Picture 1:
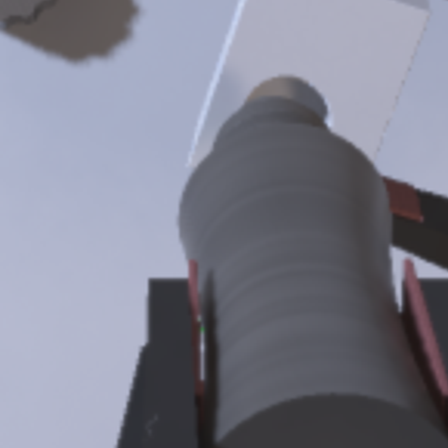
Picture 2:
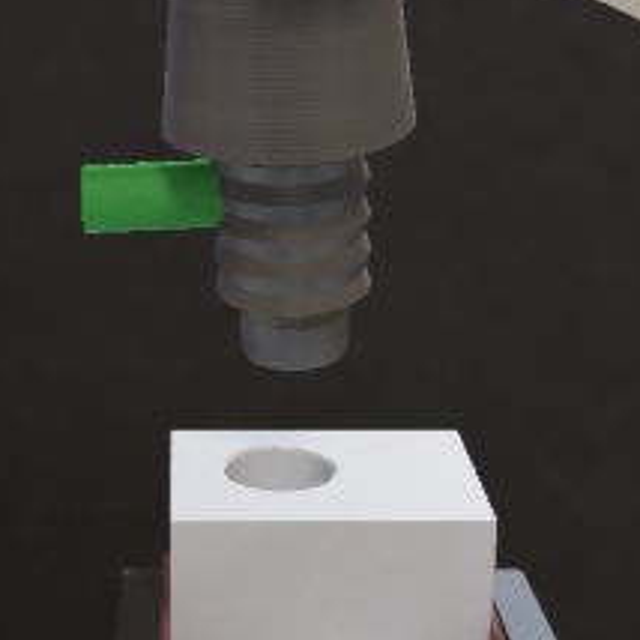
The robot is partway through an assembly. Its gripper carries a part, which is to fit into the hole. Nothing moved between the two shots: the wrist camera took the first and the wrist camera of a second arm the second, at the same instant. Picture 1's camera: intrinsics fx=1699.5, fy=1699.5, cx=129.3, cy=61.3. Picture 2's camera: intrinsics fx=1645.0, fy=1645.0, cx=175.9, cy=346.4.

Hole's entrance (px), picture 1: (286,118)
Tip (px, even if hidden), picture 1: (270,132)
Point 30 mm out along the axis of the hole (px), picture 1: (276,226)
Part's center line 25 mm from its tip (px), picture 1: (289,253)
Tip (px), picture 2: (295,347)
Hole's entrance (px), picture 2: (278,468)
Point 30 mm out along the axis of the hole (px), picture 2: (286,97)
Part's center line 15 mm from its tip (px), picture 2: (289,170)
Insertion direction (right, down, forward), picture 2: [0.00, 0.95, 0.32]
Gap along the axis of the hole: 10 mm
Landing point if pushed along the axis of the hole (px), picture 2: (292,459)
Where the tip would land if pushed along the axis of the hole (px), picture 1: (273,102)
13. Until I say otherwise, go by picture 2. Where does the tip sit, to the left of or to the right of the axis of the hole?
Right
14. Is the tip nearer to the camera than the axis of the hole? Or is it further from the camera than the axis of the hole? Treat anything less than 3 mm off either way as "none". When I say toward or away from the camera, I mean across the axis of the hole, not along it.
none
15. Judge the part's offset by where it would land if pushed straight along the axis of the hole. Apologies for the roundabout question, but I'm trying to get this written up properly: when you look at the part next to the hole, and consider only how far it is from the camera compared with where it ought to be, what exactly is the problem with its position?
It's too far from the camera
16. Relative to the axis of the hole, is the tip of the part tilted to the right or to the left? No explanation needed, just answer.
Right
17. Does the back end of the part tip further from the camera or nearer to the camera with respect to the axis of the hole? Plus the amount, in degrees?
8 deg nearer
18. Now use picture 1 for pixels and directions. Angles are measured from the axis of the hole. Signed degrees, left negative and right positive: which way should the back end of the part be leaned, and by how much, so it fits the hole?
-6°
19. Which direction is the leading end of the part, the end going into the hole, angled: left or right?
left
